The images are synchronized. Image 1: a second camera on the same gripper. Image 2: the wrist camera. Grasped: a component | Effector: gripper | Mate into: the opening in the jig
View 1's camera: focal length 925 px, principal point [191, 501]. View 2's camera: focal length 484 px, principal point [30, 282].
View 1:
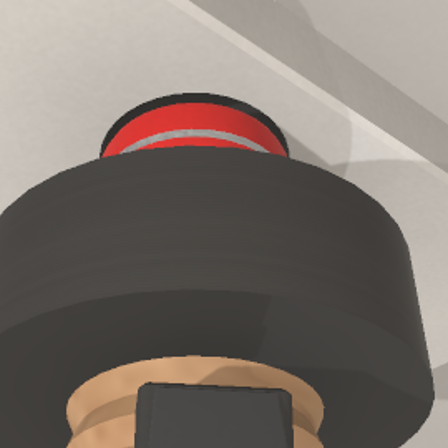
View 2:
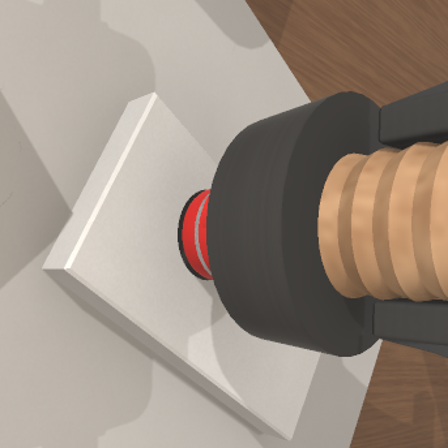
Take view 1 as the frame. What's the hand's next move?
It's lined up and straight, so guide it straight in.
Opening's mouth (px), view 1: [194, 163]
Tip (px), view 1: [194, 169]
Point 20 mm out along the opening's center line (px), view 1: [194, 313]
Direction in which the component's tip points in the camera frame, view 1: [0.00, -0.94, 0.34]
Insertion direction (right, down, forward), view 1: [0.00, -0.94, 0.34]
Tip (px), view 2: [211, 234]
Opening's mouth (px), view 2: [208, 235]
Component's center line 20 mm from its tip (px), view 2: [293, 230]
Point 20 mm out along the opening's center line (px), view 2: [289, 230]
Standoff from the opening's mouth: 0.8 mm
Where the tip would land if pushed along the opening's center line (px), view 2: [208, 234]
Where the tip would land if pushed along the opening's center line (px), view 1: [194, 163]
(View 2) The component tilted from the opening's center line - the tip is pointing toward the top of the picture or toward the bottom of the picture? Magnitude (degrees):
0°
